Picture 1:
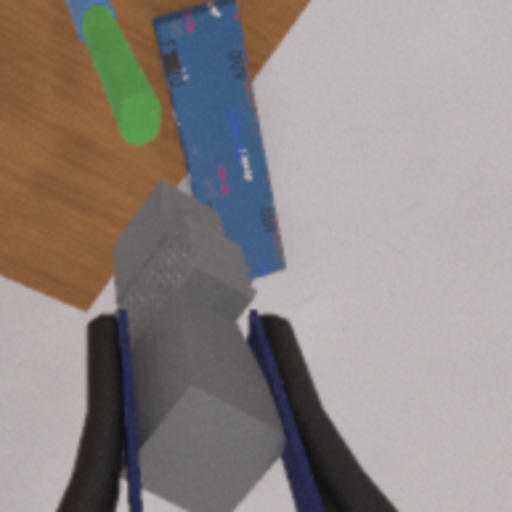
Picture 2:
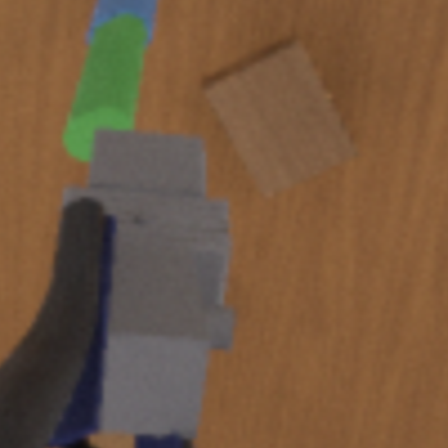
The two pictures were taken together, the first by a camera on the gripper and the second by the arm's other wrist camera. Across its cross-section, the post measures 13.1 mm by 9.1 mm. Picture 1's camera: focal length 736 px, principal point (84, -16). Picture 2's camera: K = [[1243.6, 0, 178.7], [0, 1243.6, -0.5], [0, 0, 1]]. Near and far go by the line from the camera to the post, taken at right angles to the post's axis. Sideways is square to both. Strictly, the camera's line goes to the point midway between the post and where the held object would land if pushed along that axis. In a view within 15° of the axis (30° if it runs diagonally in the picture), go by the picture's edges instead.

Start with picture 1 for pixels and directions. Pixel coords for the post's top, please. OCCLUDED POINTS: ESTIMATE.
(140, 118)
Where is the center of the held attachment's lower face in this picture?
(164, 230)
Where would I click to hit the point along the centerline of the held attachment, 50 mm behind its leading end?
(204, 453)
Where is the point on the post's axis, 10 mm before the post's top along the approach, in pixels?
(150, 141)
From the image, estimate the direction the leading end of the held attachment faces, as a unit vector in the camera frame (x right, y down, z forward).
[0.00, -0.26, 0.97]
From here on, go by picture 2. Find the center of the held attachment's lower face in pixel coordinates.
(145, 168)
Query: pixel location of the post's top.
(97, 134)
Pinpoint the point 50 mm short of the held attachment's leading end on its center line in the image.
(136, 381)
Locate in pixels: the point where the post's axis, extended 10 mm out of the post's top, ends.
(93, 156)
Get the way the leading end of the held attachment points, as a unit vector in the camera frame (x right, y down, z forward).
[0.00, -0.42, 0.91]
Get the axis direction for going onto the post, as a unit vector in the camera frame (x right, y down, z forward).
[0.02, -0.28, 0.96]
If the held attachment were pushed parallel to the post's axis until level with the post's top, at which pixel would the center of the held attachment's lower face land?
(152, 112)
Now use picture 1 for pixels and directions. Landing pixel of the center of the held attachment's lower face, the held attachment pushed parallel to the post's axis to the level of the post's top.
(137, 162)
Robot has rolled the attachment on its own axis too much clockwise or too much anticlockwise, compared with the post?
clockwise
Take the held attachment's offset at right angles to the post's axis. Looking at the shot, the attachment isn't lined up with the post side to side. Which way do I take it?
Right
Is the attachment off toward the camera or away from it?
away
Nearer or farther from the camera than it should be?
farther
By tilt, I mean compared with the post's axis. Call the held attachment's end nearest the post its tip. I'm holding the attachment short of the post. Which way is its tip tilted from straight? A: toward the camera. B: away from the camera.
B
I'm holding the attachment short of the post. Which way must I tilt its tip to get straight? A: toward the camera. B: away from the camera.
A
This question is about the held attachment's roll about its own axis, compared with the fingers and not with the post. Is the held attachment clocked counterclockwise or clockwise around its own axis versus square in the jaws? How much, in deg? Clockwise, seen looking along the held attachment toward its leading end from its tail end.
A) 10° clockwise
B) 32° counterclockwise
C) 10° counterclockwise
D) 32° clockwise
D
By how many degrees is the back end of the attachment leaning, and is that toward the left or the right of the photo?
7°, toward the left.
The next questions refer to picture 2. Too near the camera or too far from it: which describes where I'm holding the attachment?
Too near the camera.
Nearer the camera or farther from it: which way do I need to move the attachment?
Farther from it.
